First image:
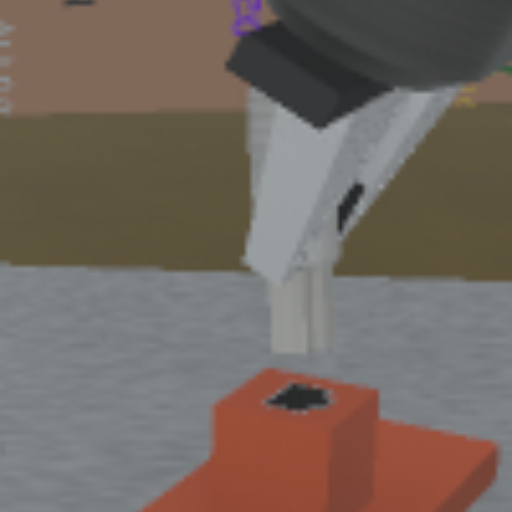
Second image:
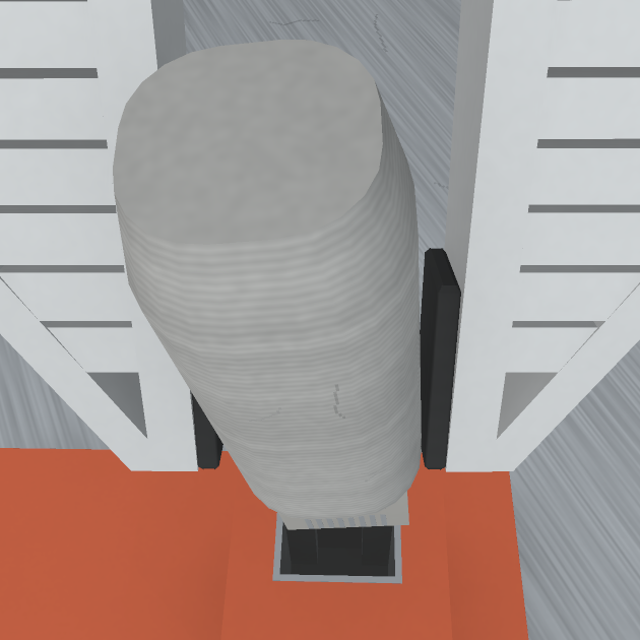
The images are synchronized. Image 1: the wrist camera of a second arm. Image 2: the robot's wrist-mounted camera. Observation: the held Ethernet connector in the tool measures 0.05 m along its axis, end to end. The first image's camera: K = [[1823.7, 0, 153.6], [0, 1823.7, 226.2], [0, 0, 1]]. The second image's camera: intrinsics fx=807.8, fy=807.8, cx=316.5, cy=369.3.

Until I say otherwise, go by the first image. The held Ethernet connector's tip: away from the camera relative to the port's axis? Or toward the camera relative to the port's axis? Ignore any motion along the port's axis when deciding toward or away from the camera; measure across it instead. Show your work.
The first image: leading end at (302, 348), port at (297, 397)
The second image: leading end at (347, 494), port at (337, 543)
Let g be the gap along the axis, d the offset away from the first image's camera, and s the offset to the right in the first image
s ≈ 0.5 mm
In the first image it looks 8.8 mm out along the axis: 0.94 g + 0.35 d = 8.8
In the second image it looks 1.0 mm across the axis (right is positive): -0.94 d - 0.35 s = 1.0
Solving: g = 9.8 mm, d = -1.3 mm
=> Toward
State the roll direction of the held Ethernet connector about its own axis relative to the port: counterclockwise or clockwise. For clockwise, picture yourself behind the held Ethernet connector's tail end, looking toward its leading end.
Counterclockwise
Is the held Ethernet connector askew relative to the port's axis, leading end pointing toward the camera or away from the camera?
Toward
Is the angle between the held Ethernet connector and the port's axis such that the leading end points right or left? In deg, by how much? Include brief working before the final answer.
Leading end at (302, 348)
10 mm back along its center line: (299, 292)
If it were straight, that would be at (305, 294)
The difference has a component of 5.8 px left
At about 5.69 px/mm, that's 5.8 / 5.69 = 1.0 mm
Its tail end leans asin(1.0 / 10) = 6° that way, so its leading end points right
=> Right, 6 degrees
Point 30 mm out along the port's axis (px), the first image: (305, 236)
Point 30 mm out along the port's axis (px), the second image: (334, 388)
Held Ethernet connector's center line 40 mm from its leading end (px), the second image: (282, 264)
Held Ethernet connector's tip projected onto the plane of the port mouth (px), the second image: (347, 535)
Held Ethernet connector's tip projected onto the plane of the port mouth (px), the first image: (299, 400)
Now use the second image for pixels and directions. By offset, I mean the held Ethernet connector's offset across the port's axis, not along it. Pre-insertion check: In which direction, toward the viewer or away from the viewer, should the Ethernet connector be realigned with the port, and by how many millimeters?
Toward the viewer, 0.9 mm
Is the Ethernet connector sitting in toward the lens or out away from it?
out
